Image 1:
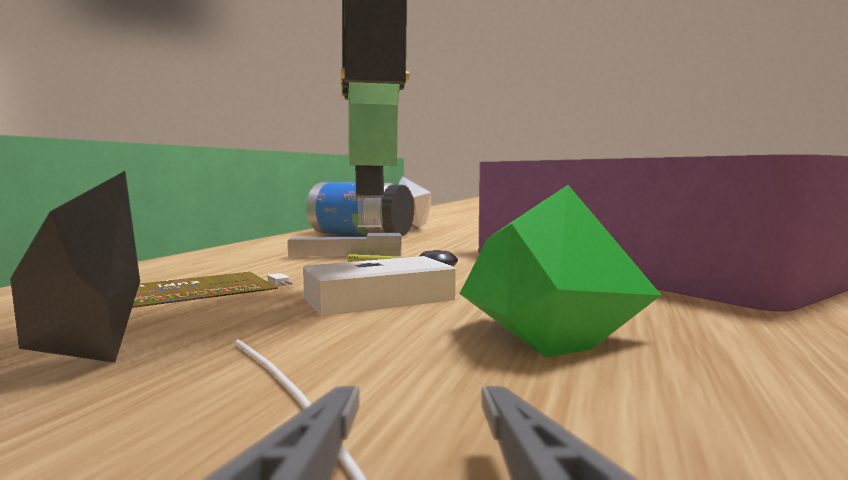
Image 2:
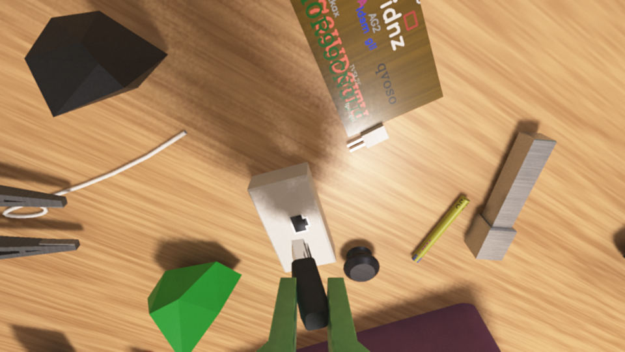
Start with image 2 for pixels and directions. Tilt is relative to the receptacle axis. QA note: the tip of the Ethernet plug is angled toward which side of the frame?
Left

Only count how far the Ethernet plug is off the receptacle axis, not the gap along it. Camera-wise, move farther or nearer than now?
Nearer

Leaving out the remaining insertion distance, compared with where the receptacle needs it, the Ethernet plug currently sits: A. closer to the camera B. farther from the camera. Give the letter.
B

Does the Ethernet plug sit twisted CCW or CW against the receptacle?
It sits twisted 16° CW.
